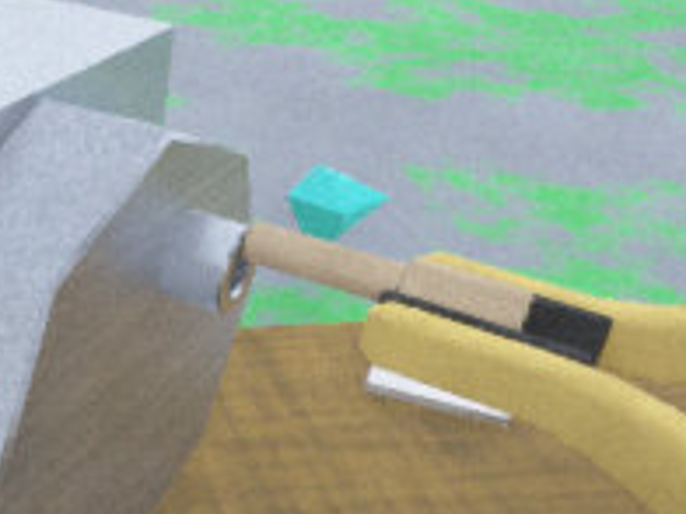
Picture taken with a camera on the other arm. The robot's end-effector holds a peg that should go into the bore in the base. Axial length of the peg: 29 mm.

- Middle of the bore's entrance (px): [240, 272]
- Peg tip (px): [249, 240]
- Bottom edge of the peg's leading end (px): [242, 259]
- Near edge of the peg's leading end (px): [244, 238]
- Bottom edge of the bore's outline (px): [232, 294]
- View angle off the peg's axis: 75°
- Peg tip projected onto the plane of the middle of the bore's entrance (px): [247, 239]
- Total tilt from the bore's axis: 4°
